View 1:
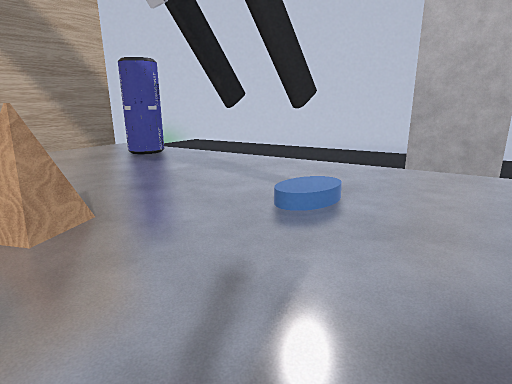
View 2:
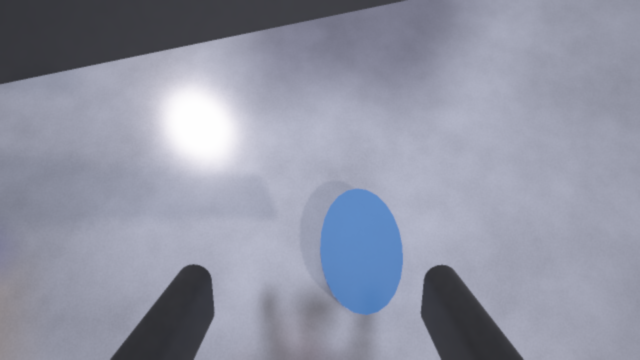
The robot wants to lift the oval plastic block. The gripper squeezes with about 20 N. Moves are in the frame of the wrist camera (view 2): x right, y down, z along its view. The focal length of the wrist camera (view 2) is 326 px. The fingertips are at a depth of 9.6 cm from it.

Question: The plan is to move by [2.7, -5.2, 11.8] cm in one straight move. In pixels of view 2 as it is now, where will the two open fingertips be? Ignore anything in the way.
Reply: [313, 151] and [405, 151]

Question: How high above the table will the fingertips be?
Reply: -1.9 cm

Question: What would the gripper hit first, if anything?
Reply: The table

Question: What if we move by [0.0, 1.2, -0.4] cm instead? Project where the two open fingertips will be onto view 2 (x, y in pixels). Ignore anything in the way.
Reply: [209, 340] and [425, 340]

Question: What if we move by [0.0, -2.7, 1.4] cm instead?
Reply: [227, 199] and [408, 200]

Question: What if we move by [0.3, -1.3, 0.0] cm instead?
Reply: [223, 251] and [430, 251]

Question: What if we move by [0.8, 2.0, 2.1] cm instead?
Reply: [254, 328] and [424, 328]
